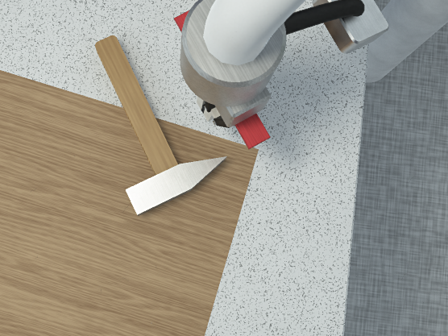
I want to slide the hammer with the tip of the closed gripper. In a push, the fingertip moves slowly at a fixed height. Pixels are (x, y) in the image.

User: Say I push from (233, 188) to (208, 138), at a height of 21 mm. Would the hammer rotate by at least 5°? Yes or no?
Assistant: Yes
